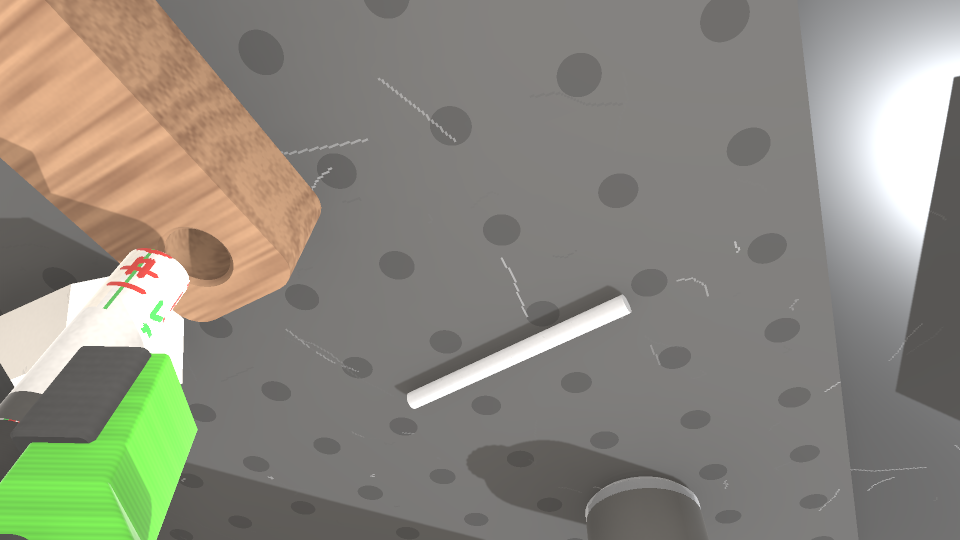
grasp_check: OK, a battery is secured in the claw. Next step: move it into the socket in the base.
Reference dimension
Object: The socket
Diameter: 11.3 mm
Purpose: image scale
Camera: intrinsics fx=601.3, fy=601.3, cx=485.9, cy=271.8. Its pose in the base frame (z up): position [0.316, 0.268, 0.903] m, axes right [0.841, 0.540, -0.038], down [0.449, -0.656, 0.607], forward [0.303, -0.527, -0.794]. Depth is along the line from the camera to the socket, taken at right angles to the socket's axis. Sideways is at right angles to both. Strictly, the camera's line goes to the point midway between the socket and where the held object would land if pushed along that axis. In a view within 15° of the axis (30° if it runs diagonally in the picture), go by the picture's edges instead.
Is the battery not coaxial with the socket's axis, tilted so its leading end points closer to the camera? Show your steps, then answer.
Leading end at [159, 270]
30 mm back along its center line: [44, 419]
If it were straight, that would be at [51, 409]
The difference has a component of 14.2 px farther from the camera
At about 4.31 px/mm, that's 14.2 / 4.31 = 3.3 mm
Its back end leans asin(3.3 / 30) = 6° that way, so its leading end points closer to the camera
So: Yes

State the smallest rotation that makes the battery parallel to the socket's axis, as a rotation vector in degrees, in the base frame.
[-6, 1, 0]

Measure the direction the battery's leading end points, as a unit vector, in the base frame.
[0.02, 0.11, -0.99]

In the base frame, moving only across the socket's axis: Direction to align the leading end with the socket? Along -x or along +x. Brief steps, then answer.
Move right ≈ 3.5 mm, along [0.99, -0.17, 0.00]
Move farther from the camera ≈ -2.6 mm, along [-0.17, -0.99, 0.00]
x: 3.5 × 0.99 + -2.6 × -0.17 = 3.9 mm
So: +x

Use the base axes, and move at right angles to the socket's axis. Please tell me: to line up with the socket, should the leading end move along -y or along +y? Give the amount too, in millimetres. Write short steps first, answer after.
Move right ≈ 3.5 mm, along [0.99, -0.17, 0.00]
Move farther from the camera ≈ -2.6 mm, along [-0.17, -0.99, 0.00]
y: 3.5 × -0.17 + -2.6 × -0.99 = 2.0 mm
So: +y, 2.0 mm

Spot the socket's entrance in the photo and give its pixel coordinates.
[195, 257]

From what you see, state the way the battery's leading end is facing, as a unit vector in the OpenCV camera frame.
[0.11, -0.67, 0.74]

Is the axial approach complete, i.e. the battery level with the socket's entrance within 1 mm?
No

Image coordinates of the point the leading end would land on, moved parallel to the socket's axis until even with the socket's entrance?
[171, 255]
